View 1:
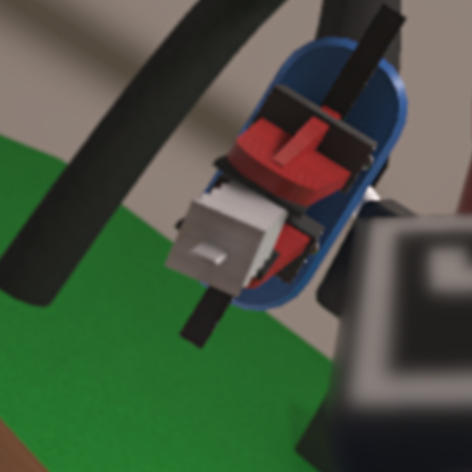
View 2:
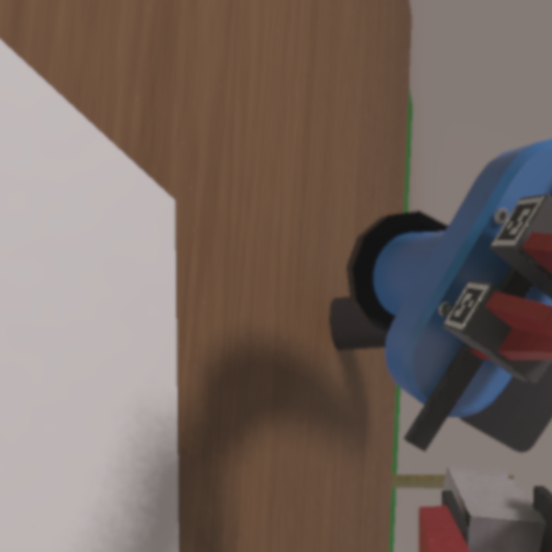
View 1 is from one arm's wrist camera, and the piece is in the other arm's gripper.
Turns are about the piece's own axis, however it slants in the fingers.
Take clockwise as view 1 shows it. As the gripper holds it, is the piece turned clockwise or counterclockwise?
Counterclockwise

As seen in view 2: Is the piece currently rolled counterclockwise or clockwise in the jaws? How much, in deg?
9° clockwise
